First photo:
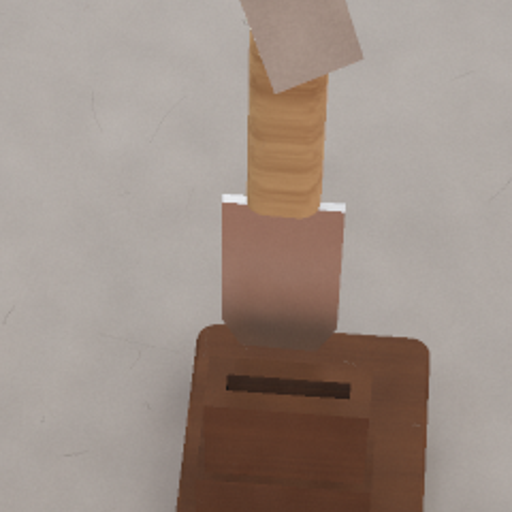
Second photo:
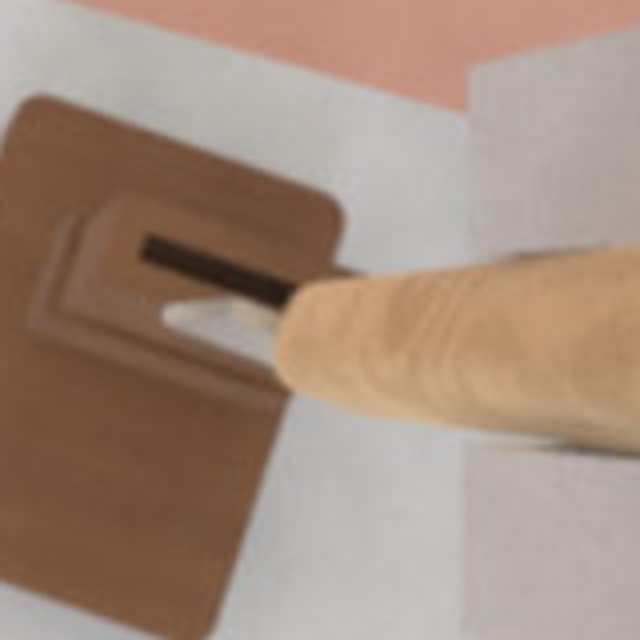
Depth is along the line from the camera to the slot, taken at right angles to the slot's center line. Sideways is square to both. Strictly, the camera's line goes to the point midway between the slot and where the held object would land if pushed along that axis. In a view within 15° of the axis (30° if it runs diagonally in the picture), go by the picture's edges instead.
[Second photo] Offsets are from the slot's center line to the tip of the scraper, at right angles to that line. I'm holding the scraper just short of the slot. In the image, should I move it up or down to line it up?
up
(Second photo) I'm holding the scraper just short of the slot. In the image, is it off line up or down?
down
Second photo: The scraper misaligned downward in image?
Yes
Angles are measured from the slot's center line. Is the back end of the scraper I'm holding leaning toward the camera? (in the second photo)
Yes.
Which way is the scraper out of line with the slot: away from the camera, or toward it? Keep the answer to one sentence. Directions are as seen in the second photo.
It is out of line toward the camera.
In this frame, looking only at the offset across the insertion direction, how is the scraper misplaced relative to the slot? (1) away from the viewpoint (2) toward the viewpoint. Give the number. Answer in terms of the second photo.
2
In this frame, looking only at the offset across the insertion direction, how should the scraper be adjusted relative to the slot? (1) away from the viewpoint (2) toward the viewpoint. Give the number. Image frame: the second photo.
1
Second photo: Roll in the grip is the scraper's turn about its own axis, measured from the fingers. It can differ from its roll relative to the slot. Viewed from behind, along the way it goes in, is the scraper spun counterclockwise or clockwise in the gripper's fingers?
clockwise
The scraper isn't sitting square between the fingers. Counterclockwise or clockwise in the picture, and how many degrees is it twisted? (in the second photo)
Clockwise, 20°
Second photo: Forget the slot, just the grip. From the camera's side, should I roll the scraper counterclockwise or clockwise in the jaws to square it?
counterclockwise
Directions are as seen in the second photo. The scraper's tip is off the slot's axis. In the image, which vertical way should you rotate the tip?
Down
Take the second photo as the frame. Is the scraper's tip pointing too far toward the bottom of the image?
No
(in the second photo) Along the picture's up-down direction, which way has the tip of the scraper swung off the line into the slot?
Upward
